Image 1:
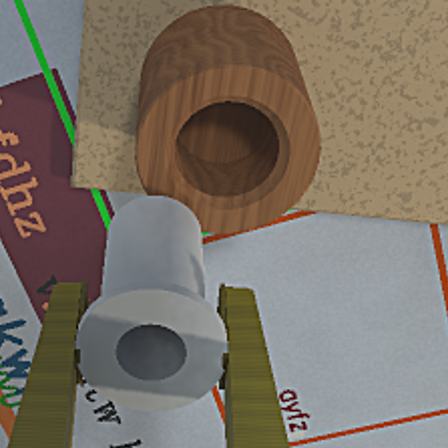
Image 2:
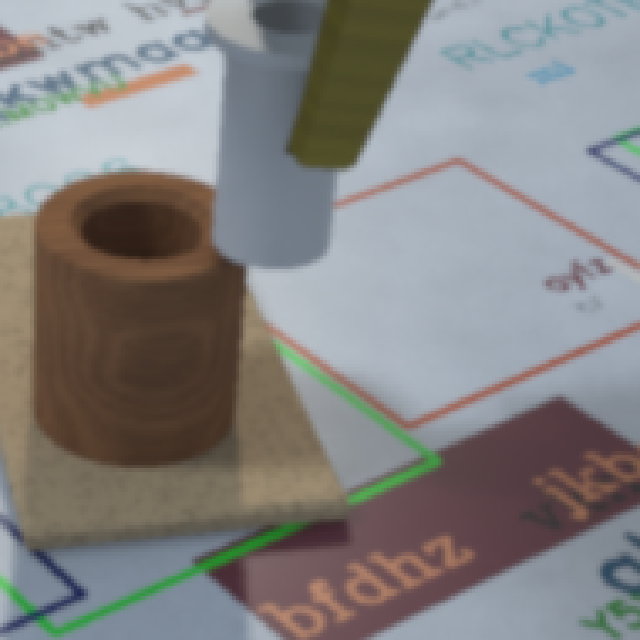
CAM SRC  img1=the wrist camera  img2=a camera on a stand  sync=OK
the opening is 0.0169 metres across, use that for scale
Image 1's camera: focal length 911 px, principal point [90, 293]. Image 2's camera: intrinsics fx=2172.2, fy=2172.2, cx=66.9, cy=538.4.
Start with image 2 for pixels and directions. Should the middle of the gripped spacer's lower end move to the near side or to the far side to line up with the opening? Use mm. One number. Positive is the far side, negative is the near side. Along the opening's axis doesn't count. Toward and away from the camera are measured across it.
5
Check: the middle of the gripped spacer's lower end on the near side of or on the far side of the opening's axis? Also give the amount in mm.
Near side, 5 mm
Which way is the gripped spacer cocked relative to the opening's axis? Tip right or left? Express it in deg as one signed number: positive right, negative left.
0.0
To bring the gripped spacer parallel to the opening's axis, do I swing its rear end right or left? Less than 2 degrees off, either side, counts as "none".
none
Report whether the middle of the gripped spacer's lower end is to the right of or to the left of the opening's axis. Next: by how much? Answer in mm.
Right, 18 mm
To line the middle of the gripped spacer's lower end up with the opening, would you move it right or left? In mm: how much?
Left, 18 mm
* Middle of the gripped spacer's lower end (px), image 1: [154, 237]
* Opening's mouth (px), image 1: [227, 154]
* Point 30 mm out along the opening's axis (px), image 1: [238, 251]
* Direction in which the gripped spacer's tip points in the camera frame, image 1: [0.07, -0.55, 0.83]
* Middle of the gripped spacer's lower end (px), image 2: [271, 238]
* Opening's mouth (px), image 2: [142, 222]
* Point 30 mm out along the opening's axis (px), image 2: [151, 18]
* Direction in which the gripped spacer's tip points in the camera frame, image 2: [-0.02, 0.78, 0.62]
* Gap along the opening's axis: 2 mm
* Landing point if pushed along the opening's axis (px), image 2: [270, 250]
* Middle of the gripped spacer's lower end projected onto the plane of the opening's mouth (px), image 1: [154, 232]
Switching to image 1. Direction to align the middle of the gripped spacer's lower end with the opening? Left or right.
Right
